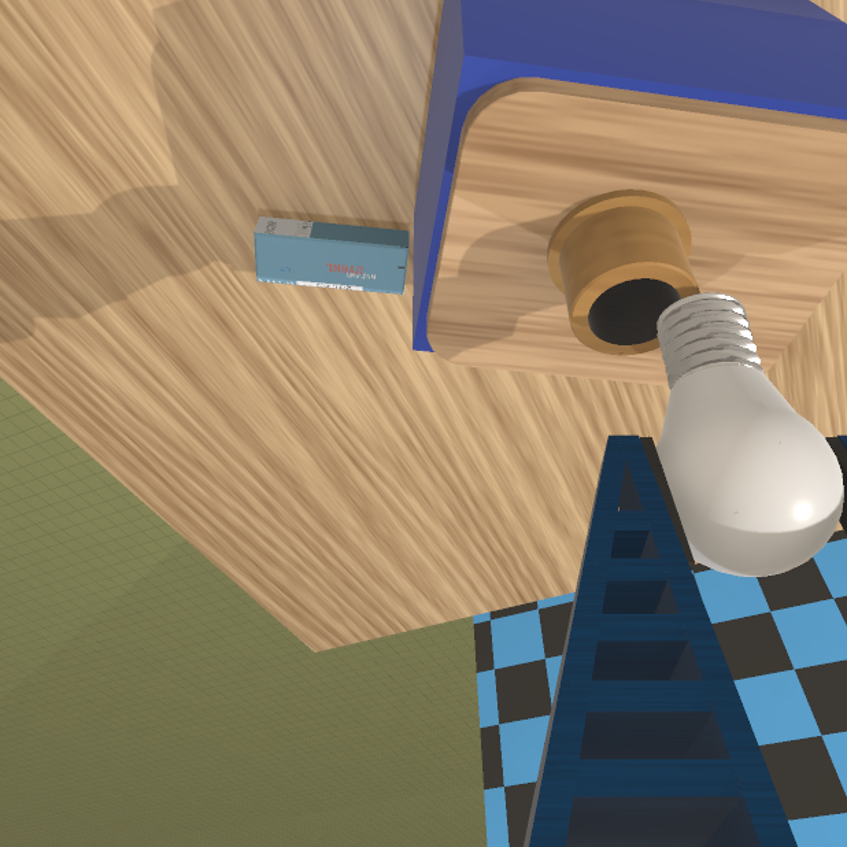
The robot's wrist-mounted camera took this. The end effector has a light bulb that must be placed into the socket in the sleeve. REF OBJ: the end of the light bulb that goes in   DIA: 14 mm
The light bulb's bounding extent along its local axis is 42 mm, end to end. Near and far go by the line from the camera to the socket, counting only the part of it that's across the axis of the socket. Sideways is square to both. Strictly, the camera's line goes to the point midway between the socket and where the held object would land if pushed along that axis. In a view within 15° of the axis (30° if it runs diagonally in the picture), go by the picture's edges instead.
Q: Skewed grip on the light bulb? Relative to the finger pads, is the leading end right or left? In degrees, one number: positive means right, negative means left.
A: 1
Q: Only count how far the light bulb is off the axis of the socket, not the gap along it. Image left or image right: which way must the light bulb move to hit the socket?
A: Image left
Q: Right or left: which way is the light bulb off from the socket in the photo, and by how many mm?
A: Right, 9.3 mm
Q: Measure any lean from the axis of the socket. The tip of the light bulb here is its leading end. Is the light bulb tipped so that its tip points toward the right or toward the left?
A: Its tip points toward the right.
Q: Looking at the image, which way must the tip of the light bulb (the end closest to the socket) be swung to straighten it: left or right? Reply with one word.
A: left
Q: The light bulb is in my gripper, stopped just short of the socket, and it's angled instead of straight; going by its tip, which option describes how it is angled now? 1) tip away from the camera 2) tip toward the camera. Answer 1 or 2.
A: 2
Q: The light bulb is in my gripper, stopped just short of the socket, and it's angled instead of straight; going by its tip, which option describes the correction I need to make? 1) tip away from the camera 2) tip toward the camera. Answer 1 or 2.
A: 1
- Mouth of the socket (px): (634, 313)
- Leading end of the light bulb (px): (699, 317)
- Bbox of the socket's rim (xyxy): [588, 278, 682, 345]
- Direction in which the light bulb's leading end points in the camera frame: [0.02, -0.83, 0.55]
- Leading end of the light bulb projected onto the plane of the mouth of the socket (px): (697, 312)
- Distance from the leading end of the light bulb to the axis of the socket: 10.3 mm
